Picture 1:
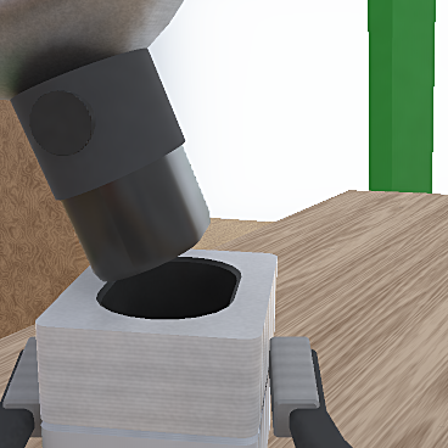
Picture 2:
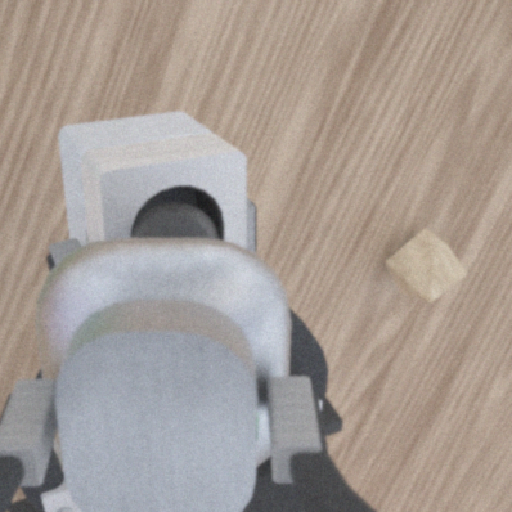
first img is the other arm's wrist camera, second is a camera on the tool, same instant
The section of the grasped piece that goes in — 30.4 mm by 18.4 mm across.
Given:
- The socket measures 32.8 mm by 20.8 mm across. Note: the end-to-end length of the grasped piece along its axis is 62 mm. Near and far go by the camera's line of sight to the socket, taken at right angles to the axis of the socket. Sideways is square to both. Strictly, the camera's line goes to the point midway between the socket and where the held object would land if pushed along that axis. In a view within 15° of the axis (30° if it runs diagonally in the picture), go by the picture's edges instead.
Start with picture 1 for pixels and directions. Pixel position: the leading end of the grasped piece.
(158, 248)
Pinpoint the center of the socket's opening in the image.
(172, 284)
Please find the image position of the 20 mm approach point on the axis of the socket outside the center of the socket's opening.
(172, 166)
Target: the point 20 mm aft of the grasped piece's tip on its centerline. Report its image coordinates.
(109, 137)
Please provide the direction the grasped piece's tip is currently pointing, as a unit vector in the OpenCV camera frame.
[0.37, 0.89, 0.25]
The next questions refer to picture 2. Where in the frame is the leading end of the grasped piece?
(176, 265)
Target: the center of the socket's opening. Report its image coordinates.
(179, 257)
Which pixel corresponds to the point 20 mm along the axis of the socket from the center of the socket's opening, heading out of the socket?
(213, 295)
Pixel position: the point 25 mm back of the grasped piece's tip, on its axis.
(170, 321)
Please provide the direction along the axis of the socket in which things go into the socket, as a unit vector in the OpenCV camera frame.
[-0.40, -0.45, 0.80]
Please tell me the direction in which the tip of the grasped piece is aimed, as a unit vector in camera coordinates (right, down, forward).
[-0.01, -0.50, 0.87]
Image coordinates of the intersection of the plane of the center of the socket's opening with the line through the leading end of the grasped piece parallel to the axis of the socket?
(167, 255)
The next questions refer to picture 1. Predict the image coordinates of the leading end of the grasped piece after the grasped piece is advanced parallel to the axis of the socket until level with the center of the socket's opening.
(158, 281)
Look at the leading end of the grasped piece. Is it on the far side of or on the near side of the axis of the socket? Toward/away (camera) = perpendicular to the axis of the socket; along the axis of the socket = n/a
far side
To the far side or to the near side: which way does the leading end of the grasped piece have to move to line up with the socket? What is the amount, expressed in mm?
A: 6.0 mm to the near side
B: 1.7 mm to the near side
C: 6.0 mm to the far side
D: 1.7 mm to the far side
B
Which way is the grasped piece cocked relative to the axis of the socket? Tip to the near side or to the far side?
near side
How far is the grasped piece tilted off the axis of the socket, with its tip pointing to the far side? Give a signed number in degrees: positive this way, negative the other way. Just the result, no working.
-4.5
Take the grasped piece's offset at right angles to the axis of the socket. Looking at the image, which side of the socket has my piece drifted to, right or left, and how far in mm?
Left, 2.4 mm
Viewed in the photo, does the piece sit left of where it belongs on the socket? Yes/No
Yes
